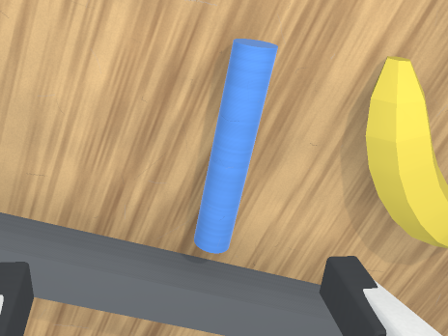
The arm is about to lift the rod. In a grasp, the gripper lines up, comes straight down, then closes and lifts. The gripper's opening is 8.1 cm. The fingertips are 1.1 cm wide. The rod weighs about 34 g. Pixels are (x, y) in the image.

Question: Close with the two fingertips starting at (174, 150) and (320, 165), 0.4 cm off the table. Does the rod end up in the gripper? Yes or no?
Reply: Yes
